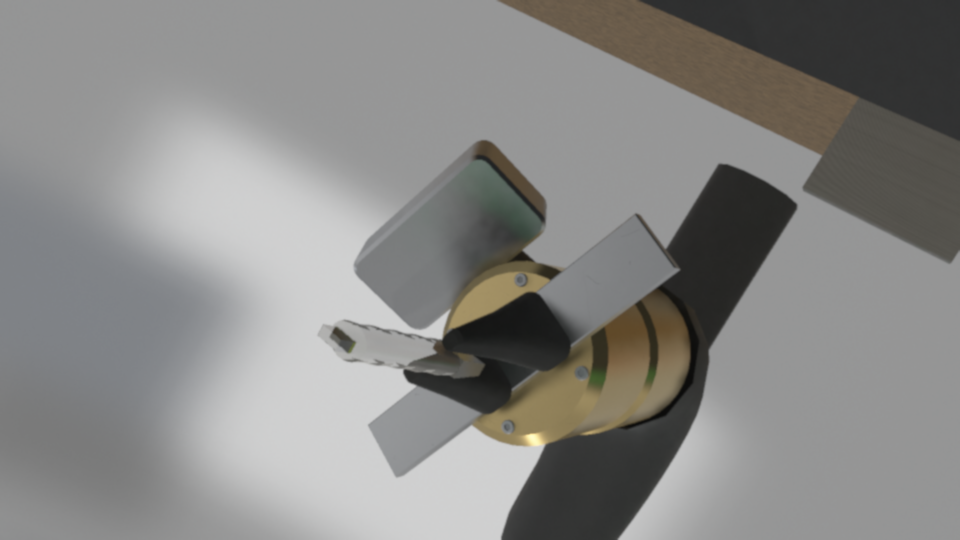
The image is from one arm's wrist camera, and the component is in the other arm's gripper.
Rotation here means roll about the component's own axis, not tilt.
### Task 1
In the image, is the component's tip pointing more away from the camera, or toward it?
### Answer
Toward
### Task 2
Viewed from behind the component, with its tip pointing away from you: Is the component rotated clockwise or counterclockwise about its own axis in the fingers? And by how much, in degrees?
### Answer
Clockwise, 23.8°
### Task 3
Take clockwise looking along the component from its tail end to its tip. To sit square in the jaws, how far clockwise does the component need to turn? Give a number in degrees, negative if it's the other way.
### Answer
-23.8
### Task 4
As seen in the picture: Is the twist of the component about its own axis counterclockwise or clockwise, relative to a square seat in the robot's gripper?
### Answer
Counterclockwise
